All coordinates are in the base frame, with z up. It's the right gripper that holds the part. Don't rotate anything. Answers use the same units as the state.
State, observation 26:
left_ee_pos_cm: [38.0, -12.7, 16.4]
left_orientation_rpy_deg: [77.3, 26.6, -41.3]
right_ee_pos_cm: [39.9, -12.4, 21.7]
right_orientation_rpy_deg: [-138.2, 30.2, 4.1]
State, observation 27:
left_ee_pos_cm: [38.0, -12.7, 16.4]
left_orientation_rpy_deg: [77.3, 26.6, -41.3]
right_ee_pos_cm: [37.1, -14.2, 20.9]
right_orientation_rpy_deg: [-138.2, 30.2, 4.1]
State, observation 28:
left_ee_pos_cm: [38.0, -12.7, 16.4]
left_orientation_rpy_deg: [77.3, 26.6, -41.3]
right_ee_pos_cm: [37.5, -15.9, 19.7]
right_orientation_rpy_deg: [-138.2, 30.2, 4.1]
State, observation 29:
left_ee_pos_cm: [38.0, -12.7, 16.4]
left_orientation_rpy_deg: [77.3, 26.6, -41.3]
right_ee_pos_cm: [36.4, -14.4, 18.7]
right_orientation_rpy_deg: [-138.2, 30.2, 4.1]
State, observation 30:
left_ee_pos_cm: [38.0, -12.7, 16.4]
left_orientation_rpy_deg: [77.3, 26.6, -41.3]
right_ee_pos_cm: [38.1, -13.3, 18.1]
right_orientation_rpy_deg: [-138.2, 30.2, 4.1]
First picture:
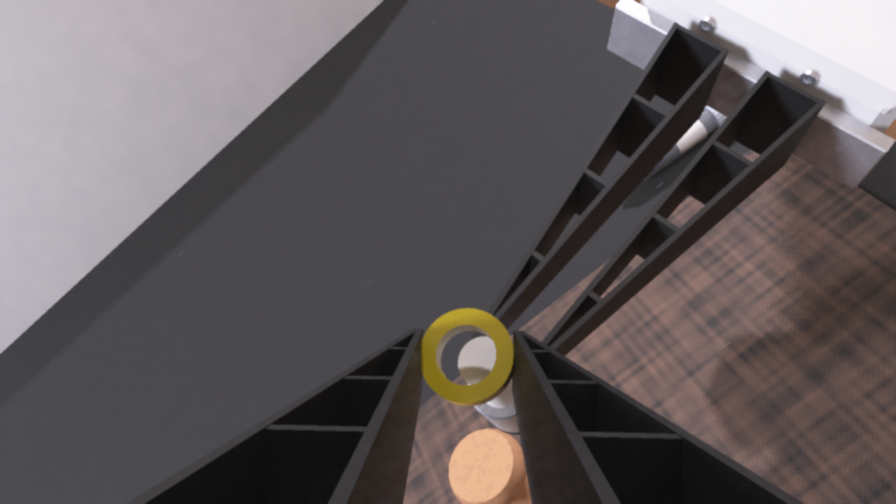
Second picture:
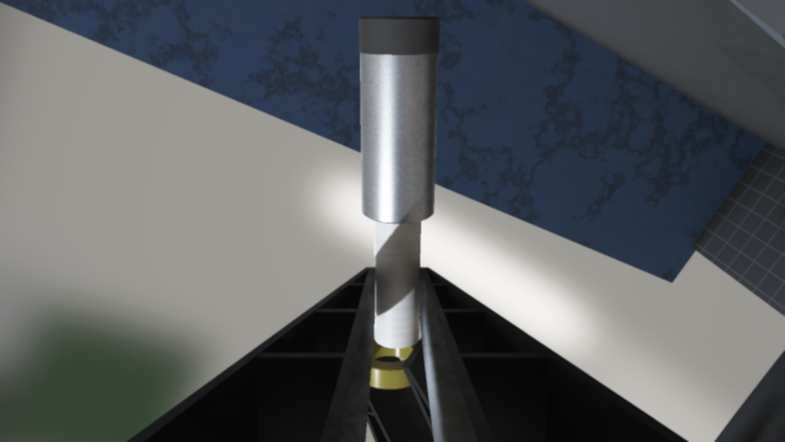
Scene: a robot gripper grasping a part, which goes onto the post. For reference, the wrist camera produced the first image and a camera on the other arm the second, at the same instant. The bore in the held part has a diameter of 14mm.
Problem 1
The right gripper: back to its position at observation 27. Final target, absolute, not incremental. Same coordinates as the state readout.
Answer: [37.1, -14.2, 20.9]

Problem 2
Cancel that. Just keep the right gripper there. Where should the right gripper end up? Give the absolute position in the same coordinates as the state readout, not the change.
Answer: [38.1, -13.3, 18.1]
